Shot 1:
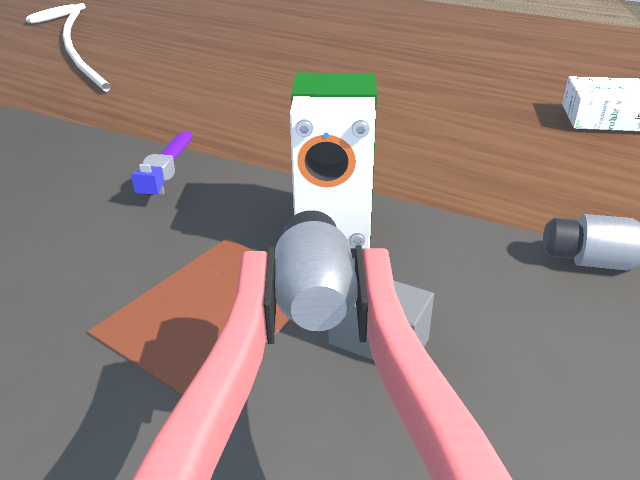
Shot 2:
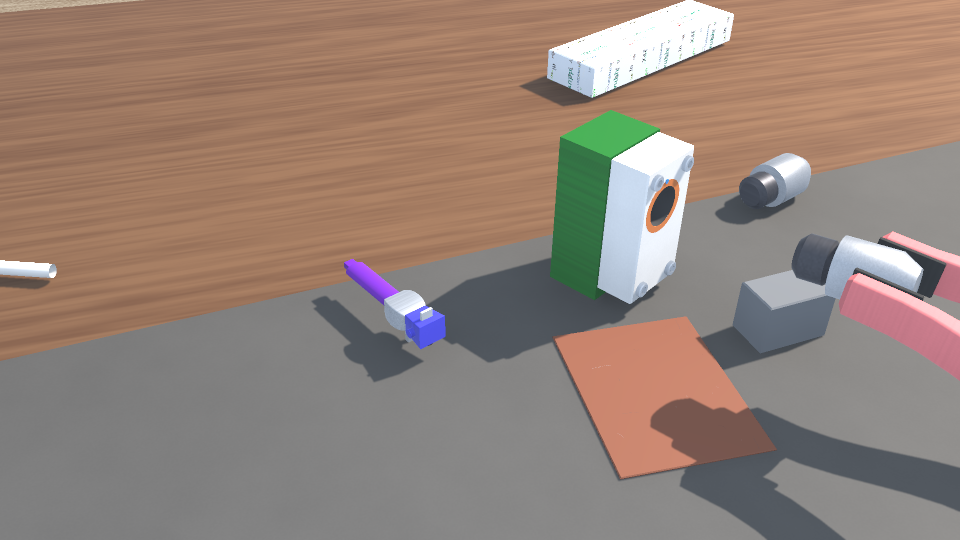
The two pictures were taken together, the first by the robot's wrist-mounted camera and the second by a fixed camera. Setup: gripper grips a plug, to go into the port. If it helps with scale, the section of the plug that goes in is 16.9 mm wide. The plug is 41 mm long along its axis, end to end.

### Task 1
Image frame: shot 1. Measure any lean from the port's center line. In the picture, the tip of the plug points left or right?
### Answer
left
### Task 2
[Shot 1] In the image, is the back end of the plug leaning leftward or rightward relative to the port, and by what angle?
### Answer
Rightward, 6°
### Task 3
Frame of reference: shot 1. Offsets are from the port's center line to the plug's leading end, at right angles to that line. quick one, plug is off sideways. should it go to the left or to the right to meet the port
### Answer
to the right
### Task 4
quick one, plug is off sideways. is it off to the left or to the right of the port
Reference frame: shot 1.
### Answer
to the left
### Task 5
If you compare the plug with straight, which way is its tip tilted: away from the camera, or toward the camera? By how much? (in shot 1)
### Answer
Away from the camera, 4 degrees
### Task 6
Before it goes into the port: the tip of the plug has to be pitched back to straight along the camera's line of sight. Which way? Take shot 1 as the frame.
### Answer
Toward the lens
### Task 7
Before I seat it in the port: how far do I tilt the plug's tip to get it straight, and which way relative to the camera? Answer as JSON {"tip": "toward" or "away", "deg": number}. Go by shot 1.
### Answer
{"tip": "toward", "deg": 4}
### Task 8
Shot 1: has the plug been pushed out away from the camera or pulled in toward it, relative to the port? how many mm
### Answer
pulled in toward the camera, 6.1 mm
